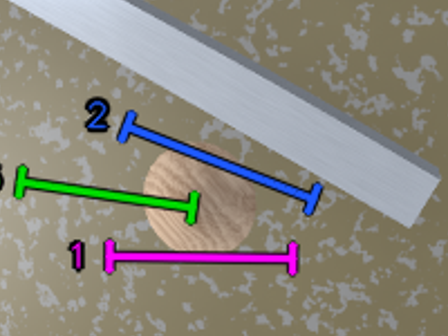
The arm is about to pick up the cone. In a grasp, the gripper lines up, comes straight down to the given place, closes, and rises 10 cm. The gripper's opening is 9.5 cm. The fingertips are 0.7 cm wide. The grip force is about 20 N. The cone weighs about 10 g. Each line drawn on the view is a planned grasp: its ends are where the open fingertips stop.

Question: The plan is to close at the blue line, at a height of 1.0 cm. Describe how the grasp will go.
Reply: The fingers miss it, and close on air.
